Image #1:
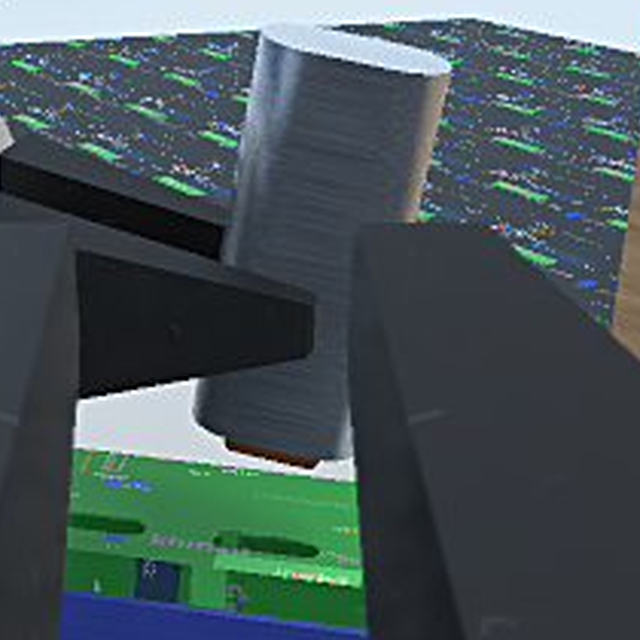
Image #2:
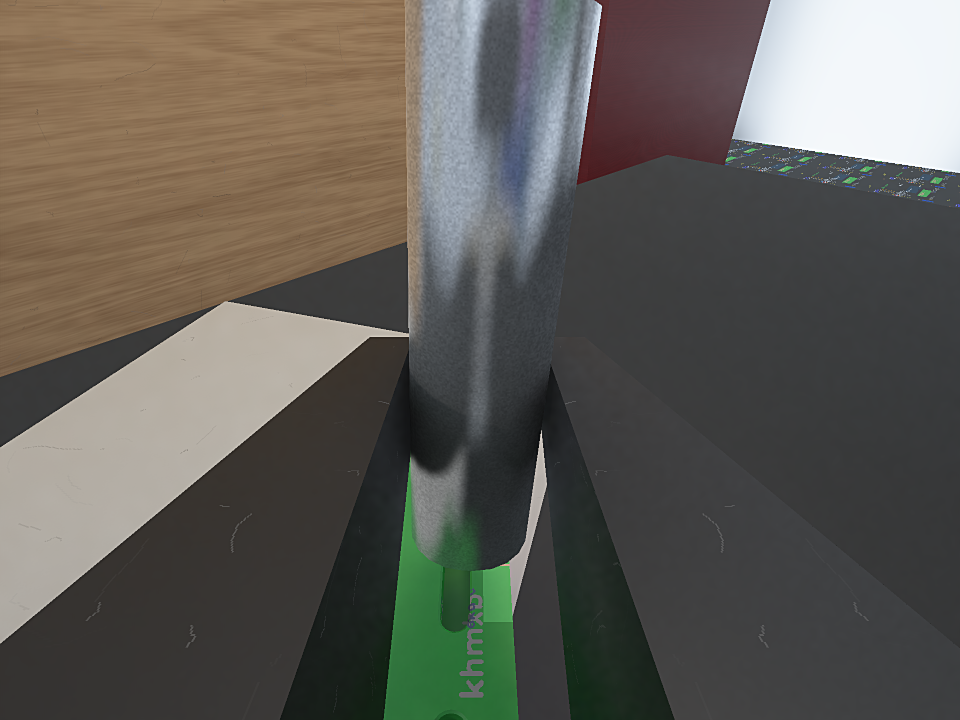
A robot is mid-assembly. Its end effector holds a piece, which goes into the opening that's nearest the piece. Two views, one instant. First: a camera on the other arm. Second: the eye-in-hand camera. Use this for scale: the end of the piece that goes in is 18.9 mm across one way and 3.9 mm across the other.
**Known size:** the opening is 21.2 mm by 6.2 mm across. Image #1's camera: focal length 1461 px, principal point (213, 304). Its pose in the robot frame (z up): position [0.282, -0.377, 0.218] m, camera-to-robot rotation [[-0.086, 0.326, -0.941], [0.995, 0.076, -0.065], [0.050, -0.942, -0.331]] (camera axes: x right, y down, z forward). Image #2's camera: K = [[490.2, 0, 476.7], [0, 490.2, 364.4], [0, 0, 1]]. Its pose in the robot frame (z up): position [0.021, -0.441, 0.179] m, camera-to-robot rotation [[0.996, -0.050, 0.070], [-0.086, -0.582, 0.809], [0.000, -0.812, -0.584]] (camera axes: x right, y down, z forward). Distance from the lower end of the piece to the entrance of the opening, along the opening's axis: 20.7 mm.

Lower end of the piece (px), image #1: (270, 456)
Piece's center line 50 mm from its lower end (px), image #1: (320, 216)
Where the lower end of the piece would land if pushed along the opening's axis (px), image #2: (468, 581)
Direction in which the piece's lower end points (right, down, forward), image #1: [-0.17, 0.90, 0.40]

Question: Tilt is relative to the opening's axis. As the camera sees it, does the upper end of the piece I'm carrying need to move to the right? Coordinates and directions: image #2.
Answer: No

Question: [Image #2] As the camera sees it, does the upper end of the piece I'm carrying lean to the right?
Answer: Yes
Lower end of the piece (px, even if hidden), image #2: (467, 522)
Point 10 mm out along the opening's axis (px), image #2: (454, 554)

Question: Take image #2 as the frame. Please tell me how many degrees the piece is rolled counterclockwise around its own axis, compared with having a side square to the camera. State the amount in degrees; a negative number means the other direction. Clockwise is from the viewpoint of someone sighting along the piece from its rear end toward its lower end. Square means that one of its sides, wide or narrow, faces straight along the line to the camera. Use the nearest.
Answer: +2
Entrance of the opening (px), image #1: (266, 544)

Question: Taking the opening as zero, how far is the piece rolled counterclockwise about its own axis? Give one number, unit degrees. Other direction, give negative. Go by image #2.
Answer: 0

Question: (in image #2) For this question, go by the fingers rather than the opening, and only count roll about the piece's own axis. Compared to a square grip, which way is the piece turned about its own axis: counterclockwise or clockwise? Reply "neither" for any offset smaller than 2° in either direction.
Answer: neither
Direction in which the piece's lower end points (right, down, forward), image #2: [-0.05, 0.88, 0.47]

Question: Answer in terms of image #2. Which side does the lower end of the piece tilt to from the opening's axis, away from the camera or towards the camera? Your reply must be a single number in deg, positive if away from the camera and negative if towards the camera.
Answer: -7

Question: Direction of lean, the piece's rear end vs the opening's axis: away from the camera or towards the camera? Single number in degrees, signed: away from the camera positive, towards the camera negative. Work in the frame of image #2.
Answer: +7
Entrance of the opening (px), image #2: (456, 581)
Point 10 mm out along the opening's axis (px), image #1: (269, 499)
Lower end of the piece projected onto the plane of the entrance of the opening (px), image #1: (263, 550)
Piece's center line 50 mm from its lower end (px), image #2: (483, 274)
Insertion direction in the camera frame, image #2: [0.00, 0.81, 0.58]

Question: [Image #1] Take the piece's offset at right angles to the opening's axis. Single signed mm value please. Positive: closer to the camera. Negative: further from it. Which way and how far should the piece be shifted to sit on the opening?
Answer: -3
